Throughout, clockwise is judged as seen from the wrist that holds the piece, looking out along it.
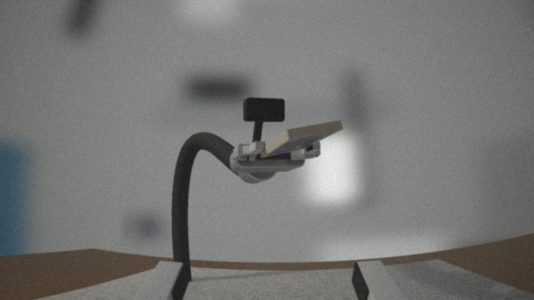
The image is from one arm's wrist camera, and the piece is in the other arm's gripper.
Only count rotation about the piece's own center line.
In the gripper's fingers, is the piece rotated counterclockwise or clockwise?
clockwise
